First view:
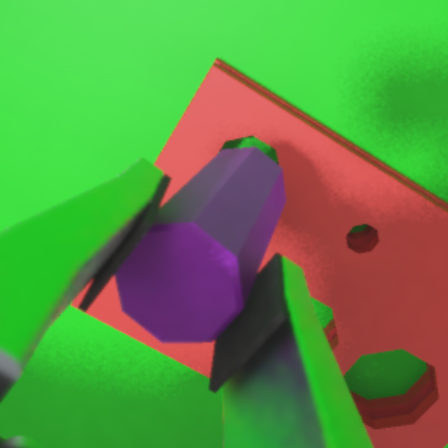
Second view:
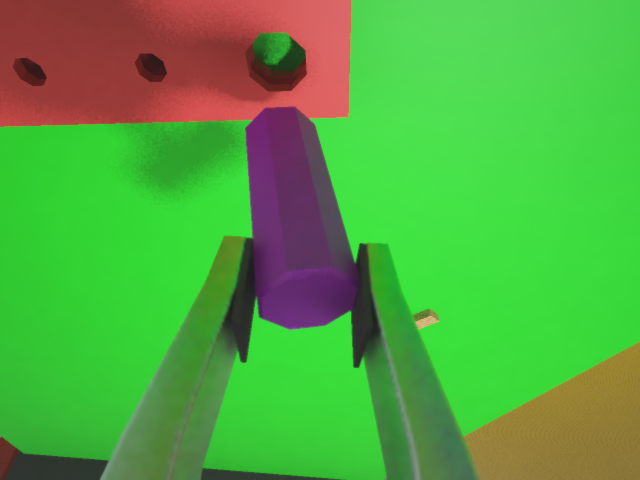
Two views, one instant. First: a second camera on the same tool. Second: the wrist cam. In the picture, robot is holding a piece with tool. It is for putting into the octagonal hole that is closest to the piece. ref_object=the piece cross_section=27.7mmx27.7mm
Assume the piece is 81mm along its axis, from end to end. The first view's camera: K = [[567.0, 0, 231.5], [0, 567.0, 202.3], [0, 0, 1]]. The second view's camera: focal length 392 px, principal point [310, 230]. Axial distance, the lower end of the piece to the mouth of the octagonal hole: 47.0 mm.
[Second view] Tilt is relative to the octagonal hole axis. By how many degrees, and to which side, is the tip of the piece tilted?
10° to the left
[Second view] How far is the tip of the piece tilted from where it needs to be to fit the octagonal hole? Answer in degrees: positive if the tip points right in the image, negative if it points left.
-10°
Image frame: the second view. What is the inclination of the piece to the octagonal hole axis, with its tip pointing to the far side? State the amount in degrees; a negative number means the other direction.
3
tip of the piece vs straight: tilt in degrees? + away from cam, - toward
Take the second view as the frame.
+3°
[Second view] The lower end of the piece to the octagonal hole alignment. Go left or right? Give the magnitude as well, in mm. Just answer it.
Left, 6.8 mm
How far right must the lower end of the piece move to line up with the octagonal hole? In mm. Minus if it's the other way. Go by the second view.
-6.8
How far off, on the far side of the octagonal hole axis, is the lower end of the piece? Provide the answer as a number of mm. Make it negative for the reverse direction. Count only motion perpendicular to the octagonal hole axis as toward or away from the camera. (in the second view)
7.2
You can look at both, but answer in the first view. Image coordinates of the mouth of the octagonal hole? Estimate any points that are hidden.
[246, 169]
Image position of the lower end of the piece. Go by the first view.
[244, 186]
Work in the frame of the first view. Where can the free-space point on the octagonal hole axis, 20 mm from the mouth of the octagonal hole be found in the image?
[245, 185]
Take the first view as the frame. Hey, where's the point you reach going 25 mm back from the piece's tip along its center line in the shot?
[229, 208]
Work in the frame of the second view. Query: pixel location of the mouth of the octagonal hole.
[276, 63]
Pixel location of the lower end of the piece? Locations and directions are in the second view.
[280, 136]
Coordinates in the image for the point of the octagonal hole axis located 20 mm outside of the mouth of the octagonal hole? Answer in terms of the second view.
[272, 84]
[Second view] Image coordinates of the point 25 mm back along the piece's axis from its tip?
[287, 175]
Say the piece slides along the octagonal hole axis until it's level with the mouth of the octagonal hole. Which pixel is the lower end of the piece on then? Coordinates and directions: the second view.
[288, 80]
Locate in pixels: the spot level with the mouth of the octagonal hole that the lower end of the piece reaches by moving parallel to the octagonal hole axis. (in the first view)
[247, 147]
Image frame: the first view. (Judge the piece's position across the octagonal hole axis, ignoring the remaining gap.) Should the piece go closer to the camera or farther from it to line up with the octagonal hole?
Farther
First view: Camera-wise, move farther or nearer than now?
Farther
